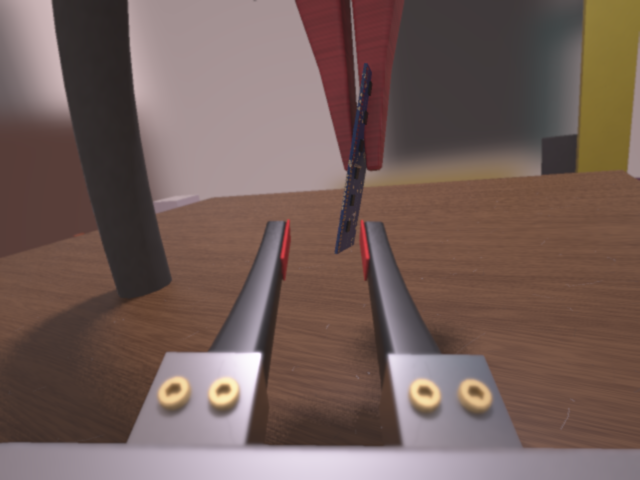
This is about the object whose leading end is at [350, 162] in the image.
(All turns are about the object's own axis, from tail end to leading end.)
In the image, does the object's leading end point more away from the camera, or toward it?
toward

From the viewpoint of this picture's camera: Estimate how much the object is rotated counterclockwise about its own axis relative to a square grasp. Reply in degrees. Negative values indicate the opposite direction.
-14

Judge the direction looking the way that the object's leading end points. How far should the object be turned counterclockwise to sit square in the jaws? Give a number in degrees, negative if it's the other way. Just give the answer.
-14

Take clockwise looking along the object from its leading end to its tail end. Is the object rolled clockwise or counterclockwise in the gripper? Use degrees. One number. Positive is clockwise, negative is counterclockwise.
+14
